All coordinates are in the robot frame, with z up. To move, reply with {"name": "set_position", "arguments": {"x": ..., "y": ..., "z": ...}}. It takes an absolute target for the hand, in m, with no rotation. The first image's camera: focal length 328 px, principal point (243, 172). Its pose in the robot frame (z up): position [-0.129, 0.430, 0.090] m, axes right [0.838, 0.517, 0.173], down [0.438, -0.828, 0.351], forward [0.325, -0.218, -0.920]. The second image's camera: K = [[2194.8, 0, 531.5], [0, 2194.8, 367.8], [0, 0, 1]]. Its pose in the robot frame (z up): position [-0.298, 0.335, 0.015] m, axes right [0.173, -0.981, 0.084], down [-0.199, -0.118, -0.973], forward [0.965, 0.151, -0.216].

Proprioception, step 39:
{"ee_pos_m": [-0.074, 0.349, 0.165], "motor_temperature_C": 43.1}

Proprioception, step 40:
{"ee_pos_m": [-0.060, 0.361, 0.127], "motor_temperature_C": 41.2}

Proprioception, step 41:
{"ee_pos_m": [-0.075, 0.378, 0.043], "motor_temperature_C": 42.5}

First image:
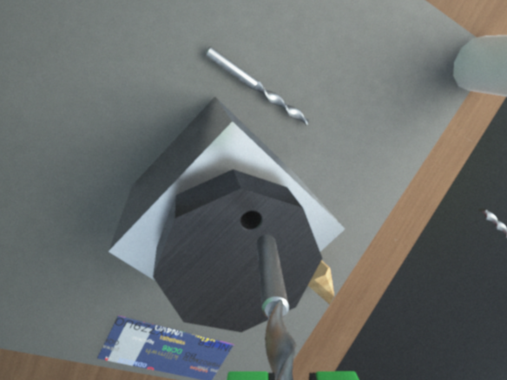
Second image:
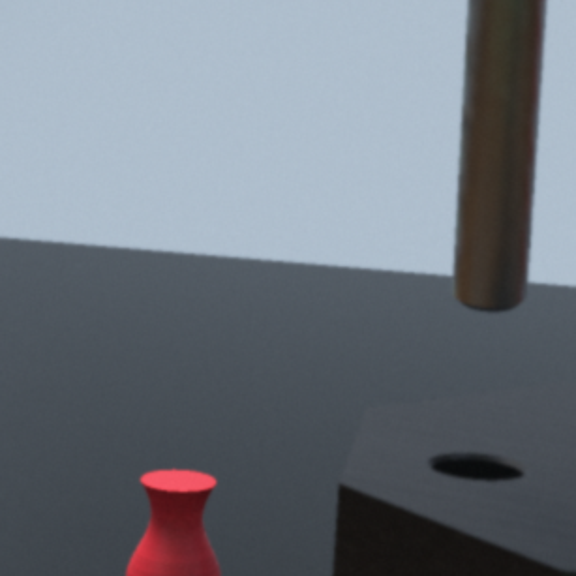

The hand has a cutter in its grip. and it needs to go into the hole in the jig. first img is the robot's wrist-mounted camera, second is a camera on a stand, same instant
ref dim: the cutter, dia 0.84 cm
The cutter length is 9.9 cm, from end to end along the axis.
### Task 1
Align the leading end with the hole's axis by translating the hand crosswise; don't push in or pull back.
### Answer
{"name": "set_position", "arguments": {"x": -0.078, "y": 0.377, "z": 0.043}}
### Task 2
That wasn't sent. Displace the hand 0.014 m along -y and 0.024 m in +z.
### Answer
{"name": "set_position", "arguments": {"x": -0.075, "y": 0.364, "z": 0.067}}
